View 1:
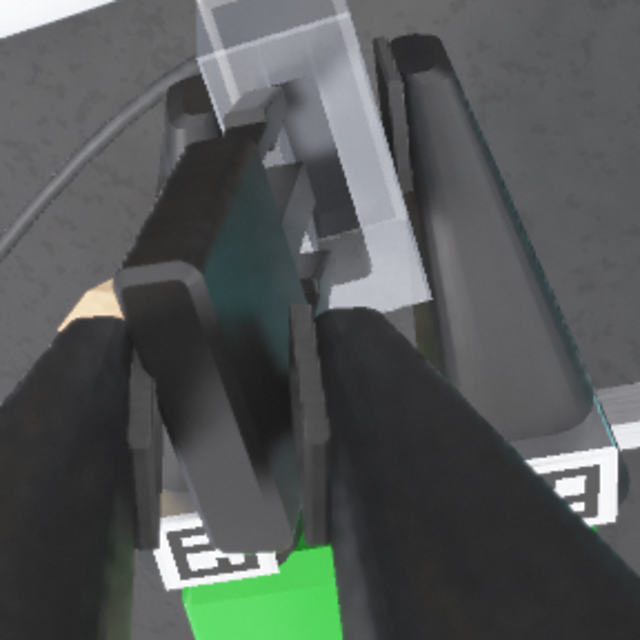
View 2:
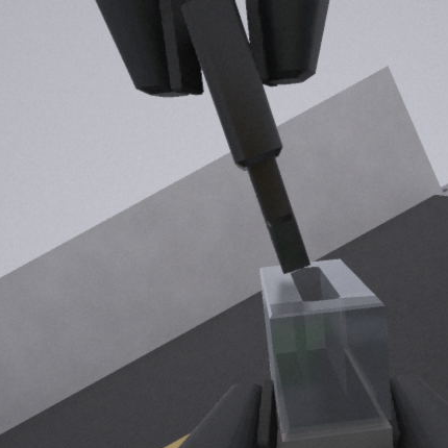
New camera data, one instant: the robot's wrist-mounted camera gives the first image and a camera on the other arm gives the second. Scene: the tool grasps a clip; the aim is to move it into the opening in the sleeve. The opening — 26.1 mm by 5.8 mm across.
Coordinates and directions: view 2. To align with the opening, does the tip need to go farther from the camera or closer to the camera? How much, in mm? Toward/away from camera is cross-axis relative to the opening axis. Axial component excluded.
2.9 mm closer
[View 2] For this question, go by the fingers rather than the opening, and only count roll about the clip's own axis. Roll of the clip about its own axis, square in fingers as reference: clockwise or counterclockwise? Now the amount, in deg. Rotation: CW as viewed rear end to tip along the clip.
15.1° counterclockwise
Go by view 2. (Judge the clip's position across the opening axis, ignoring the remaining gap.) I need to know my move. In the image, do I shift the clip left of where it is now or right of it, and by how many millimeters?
Right of it, 3.0 mm
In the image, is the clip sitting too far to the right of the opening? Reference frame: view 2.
No
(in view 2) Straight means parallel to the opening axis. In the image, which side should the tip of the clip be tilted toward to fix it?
Left
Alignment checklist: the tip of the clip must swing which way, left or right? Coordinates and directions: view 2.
left
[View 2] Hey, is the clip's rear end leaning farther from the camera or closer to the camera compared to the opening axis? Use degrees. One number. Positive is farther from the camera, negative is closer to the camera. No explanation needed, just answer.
1.8
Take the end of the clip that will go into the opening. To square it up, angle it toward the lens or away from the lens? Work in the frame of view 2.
Away from the lens
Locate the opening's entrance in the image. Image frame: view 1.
[320, 185]
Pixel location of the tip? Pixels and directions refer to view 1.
[289, 182]
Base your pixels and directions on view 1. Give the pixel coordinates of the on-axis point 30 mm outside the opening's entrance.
[350, 342]
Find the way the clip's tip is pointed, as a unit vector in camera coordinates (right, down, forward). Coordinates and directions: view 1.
[0.26, -0.45, 0.85]
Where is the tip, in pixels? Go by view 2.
[292, 260]
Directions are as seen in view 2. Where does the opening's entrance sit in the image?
[311, 282]
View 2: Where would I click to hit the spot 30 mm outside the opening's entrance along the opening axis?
[296, 95]
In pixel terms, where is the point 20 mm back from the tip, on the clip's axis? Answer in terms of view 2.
[253, 147]
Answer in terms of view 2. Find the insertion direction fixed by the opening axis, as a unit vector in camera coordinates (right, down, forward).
[0.09, 0.96, 0.27]
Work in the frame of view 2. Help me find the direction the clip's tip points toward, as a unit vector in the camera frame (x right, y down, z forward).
[0.32, 0.92, 0.23]
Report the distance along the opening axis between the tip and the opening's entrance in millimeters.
3.5 mm
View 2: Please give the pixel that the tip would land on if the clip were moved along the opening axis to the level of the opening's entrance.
[294, 280]
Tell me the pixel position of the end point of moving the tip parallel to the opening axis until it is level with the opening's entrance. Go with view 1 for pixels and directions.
[287, 168]
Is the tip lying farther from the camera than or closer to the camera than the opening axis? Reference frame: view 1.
closer
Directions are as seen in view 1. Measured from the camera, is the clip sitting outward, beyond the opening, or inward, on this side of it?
Inward
